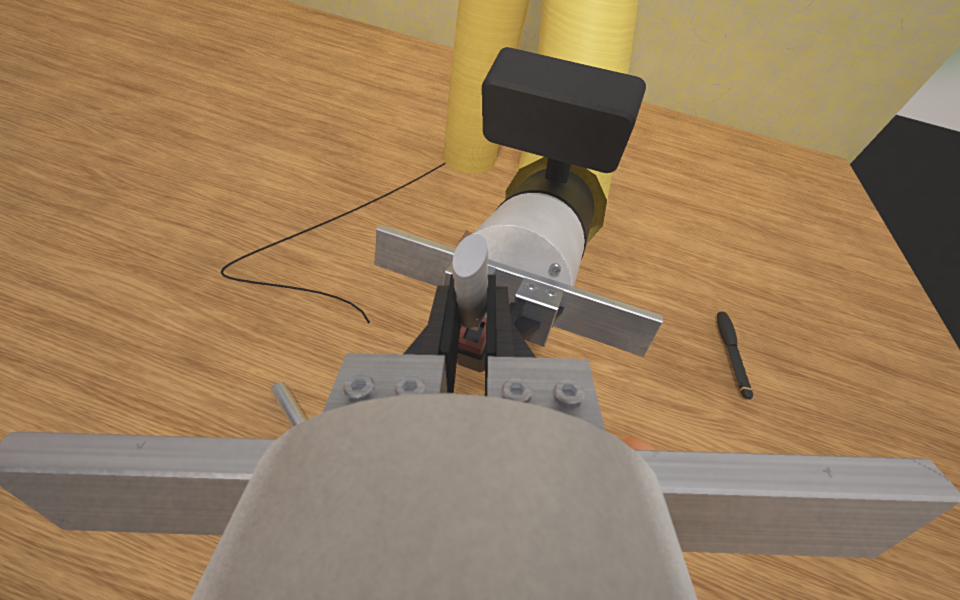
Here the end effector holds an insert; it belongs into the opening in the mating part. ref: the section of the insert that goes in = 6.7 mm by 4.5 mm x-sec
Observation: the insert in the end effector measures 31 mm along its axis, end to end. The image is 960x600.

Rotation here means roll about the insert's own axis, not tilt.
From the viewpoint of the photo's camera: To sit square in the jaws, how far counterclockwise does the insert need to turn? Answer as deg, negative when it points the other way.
18.2
